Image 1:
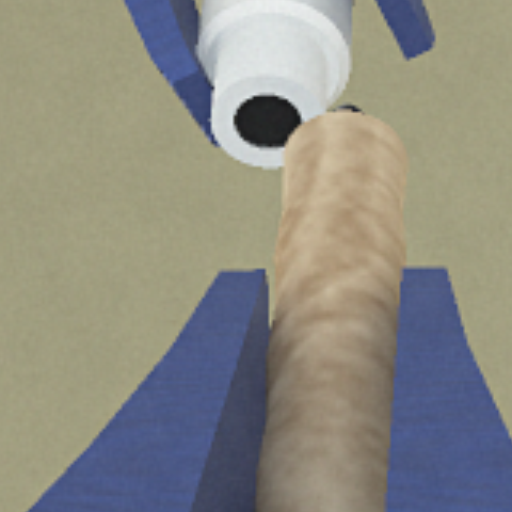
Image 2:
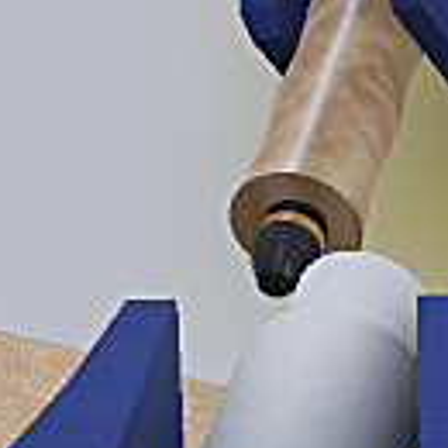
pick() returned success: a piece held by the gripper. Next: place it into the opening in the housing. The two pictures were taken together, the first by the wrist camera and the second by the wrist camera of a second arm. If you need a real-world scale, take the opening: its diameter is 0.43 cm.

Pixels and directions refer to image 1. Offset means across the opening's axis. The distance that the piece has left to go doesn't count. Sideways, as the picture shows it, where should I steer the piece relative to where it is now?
Further left

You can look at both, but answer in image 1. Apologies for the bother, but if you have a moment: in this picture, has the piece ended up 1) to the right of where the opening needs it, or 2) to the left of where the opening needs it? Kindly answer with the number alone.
1

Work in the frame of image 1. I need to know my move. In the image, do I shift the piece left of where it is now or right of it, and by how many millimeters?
Left of it, 5.3 mm

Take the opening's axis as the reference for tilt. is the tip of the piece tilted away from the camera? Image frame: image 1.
yes

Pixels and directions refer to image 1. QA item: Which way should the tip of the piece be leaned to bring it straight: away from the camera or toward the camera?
The tip should be leaned 2° toward the camera.

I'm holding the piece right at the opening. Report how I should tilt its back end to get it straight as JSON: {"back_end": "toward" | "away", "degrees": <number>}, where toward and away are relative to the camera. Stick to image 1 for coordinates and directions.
{"back_end": "away", "degrees": 2}

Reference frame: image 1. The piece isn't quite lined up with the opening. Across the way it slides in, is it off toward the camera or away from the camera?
toward

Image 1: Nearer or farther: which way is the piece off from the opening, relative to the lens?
Nearer

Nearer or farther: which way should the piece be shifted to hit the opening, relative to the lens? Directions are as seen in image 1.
Farther
